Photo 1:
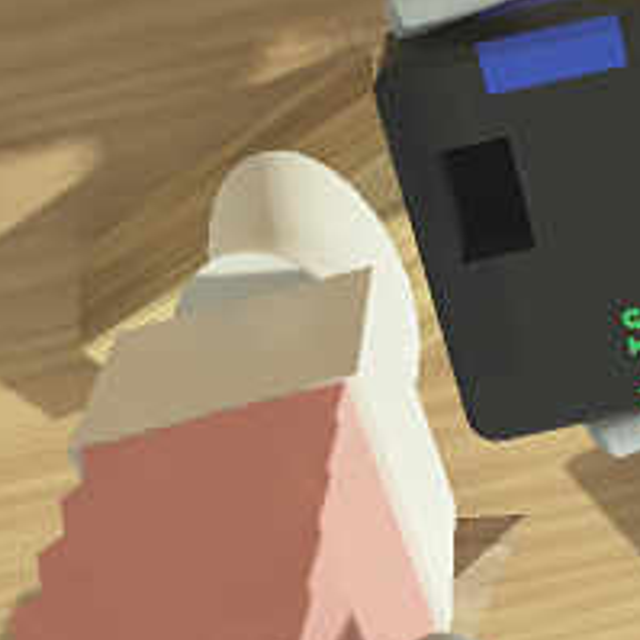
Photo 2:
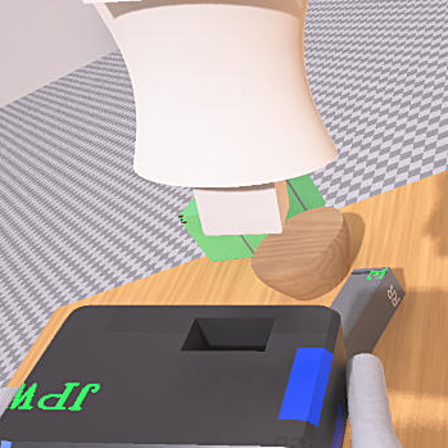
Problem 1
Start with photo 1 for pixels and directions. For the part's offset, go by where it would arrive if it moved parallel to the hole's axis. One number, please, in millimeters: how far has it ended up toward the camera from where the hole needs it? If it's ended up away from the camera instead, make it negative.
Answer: -5 mm
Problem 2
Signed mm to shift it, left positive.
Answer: -14 mm
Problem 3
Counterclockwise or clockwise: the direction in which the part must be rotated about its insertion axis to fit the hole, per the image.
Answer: clockwise
